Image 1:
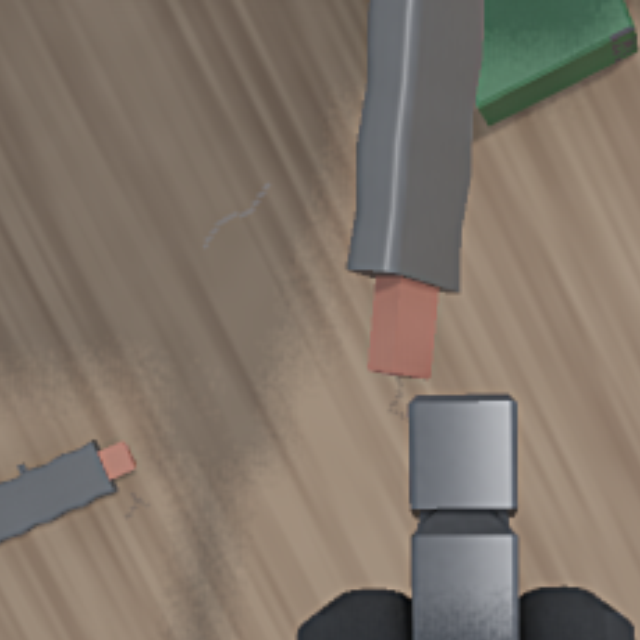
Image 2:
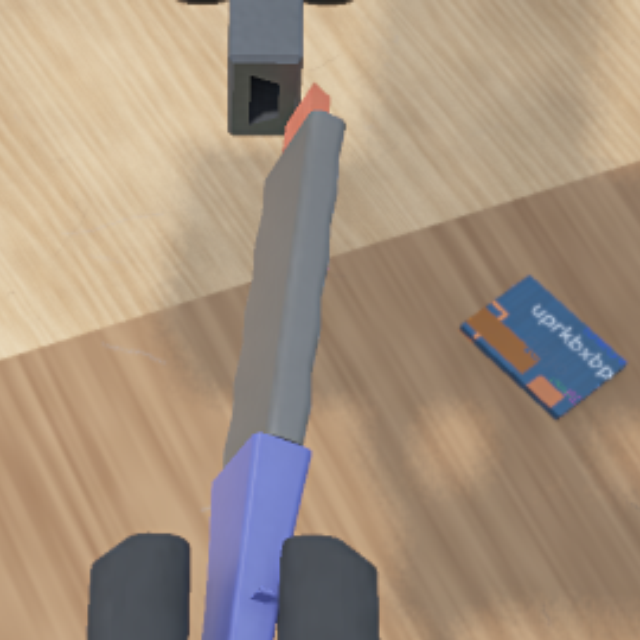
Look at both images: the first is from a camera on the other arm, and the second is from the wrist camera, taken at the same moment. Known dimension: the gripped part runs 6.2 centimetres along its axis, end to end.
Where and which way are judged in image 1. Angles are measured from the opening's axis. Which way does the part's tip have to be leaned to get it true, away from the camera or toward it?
Toward
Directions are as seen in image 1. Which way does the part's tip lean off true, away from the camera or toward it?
Away
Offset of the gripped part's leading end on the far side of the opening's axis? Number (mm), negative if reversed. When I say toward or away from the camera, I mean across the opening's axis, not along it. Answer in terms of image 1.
-1.0
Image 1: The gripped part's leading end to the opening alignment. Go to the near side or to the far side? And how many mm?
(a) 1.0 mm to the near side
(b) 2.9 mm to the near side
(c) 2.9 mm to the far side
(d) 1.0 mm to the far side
d
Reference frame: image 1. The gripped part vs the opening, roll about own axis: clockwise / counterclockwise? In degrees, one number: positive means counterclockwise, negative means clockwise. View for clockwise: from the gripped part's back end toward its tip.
-22.3
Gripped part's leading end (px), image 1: (396, 375)
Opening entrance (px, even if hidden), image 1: (462, 404)
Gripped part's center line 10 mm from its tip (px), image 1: (414, 173)
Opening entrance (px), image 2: (264, 100)
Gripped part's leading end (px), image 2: (310, 106)
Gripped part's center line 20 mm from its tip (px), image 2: (280, 327)
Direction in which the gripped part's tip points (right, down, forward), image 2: [0.13, -0.91, 0.40]
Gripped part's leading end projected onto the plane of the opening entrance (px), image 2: (310, 90)
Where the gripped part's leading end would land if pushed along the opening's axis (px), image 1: (396, 402)
